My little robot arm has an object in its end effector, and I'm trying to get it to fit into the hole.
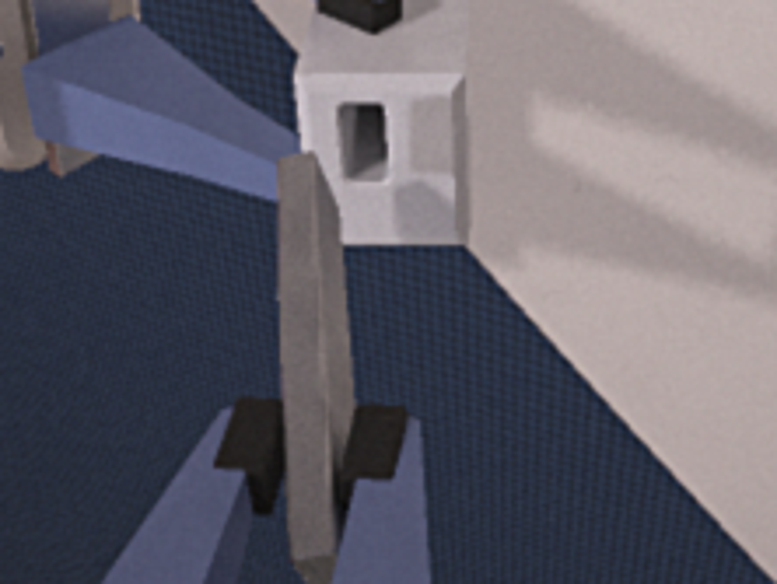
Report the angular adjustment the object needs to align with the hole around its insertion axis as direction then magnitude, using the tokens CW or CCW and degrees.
CW 12
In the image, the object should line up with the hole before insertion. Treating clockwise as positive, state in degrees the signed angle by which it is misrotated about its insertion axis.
-12°
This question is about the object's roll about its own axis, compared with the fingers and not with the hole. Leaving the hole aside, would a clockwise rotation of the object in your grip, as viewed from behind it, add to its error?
No
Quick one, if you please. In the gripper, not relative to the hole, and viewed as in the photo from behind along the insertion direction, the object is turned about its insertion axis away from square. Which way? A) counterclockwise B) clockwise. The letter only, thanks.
A
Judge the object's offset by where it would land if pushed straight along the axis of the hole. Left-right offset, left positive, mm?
8 mm
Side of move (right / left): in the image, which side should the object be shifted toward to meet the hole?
Right
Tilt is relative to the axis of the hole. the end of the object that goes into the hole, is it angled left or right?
left
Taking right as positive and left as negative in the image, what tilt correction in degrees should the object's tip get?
10°
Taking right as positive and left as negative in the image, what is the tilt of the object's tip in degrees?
-10°
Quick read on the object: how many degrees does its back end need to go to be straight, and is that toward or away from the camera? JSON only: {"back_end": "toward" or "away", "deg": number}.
{"back_end": "toward", "deg": 8}
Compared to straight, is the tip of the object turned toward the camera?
Yes
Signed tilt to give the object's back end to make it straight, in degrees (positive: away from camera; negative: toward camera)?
-8°
